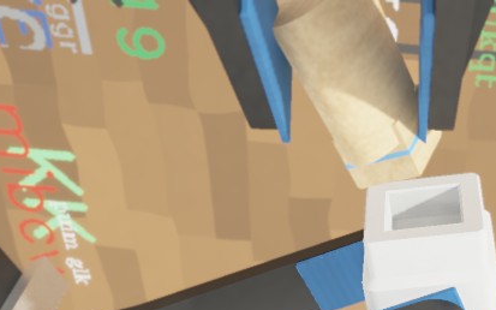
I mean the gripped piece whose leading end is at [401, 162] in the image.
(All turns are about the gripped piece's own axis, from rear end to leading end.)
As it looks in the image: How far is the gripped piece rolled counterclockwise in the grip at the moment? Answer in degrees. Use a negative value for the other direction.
-20
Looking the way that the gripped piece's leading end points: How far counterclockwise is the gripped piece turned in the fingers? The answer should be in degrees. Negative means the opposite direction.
-20
